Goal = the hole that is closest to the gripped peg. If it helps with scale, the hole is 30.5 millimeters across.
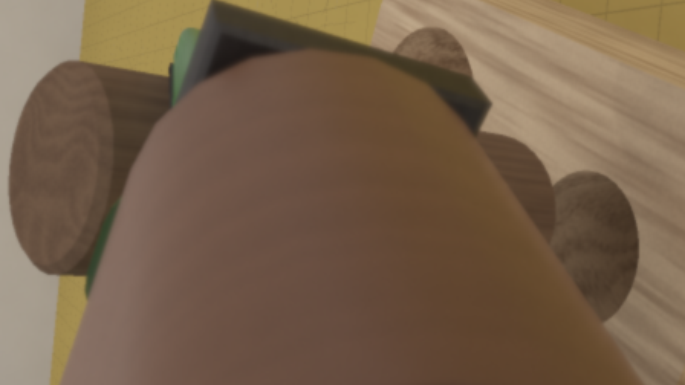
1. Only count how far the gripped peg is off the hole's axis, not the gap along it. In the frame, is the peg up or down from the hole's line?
It's up from the line in the frame.
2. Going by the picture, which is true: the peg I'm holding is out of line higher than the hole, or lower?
higher
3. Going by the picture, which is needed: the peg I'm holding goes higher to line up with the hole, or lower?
lower
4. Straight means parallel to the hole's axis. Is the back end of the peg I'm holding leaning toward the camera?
Yes.
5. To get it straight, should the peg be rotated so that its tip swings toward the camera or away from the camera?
Toward the camera
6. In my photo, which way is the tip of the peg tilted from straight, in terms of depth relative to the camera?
Away from the camera
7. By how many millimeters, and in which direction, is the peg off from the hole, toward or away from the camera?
1.3 mm toward the camera
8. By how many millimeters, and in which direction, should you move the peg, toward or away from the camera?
1.3 mm away from the camera
